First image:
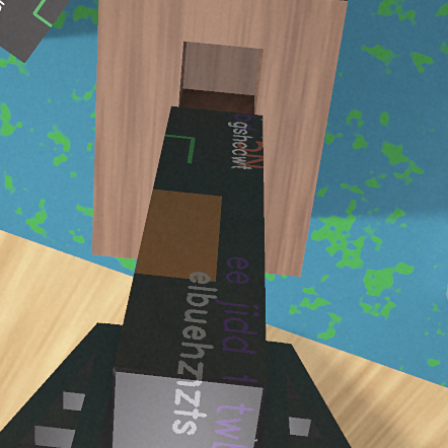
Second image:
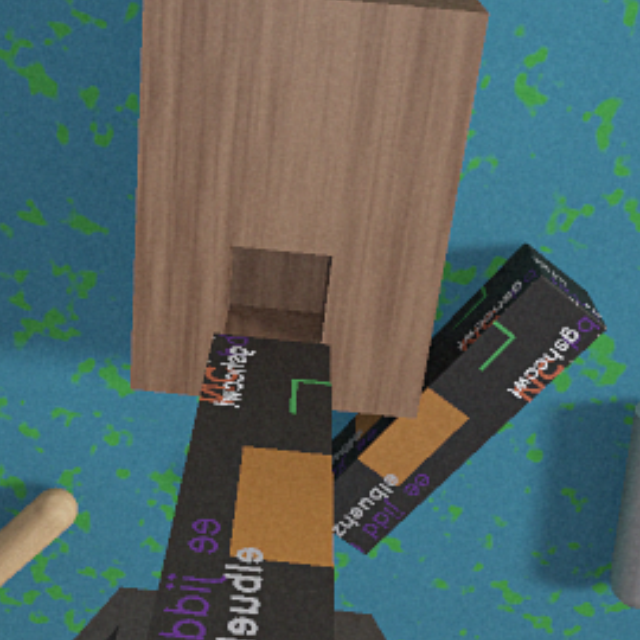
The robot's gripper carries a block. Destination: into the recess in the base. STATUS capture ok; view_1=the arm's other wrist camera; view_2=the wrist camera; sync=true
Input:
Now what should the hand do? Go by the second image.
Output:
It's lined up and straight, so slide it straight in.
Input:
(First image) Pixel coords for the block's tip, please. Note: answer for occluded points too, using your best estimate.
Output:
(212, 150)
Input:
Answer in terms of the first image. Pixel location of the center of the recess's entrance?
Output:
(219, 82)
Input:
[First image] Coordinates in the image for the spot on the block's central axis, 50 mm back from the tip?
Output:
(198, 290)
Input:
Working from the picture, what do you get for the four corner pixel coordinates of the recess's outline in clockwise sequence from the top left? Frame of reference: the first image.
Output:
(183, 41), (263, 49), (254, 121), (177, 113)
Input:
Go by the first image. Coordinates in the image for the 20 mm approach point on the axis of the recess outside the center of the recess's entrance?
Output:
(216, 114)
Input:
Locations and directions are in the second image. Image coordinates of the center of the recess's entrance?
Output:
(276, 297)
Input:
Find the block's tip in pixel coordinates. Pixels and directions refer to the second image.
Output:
(266, 389)
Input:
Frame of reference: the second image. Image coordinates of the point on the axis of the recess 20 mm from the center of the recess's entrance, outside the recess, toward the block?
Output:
(271, 340)
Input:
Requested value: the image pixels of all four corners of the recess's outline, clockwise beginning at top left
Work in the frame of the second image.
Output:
(229, 245), (332, 255), (320, 347), (222, 337)
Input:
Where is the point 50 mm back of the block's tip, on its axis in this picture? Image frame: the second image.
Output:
(248, 571)
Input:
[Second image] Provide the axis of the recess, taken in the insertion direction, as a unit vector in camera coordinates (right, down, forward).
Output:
[0.07, -0.45, 0.89]
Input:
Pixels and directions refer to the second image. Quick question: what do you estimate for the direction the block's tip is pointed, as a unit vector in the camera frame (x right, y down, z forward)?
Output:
[0.07, -0.45, 0.89]
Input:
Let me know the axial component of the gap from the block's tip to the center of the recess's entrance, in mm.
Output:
38.9 mm
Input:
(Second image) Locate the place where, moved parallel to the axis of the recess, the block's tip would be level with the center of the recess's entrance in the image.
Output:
(276, 297)
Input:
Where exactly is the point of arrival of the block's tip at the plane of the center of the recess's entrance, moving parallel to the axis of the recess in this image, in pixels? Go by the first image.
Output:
(219, 82)
